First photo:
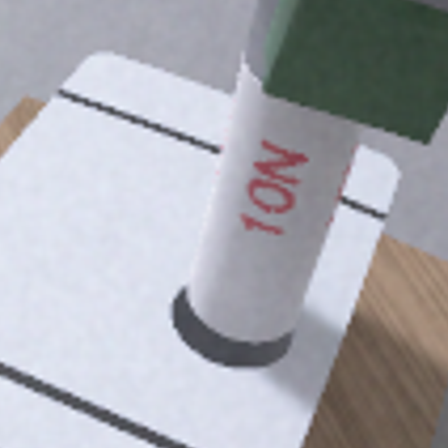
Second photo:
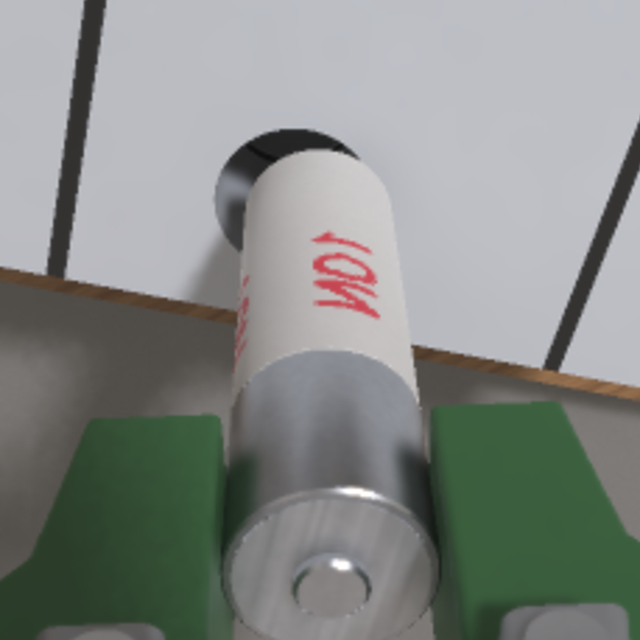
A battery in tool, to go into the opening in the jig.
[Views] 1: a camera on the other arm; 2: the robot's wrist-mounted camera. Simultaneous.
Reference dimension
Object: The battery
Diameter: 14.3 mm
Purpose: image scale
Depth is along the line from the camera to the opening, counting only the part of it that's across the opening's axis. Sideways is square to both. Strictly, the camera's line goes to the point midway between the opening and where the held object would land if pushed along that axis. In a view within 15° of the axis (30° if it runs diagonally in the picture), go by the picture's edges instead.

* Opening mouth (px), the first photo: (232, 320)
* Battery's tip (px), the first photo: (242, 301)
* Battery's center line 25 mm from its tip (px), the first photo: (291, 139)
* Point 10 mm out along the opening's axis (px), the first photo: (251, 261)
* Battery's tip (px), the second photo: (318, 215)
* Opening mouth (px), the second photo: (294, 202)
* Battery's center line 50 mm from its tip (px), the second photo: (331, 578)
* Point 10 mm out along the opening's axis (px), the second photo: (294, 252)
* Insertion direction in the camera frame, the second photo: [-0.04, -0.53, 0.85]
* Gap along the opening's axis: 1 mm
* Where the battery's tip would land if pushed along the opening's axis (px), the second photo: (318, 209)
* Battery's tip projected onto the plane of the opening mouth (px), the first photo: (240, 308)
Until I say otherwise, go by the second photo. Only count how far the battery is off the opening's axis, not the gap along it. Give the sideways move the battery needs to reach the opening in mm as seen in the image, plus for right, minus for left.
-2 mm
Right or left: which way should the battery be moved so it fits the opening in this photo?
left
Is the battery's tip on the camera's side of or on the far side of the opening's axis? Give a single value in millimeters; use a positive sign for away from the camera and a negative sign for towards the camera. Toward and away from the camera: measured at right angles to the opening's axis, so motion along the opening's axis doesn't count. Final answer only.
1
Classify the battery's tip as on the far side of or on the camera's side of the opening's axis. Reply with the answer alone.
Far side
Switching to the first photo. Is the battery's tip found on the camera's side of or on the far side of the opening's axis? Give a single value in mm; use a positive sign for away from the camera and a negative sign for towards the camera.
2
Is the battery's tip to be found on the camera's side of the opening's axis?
No
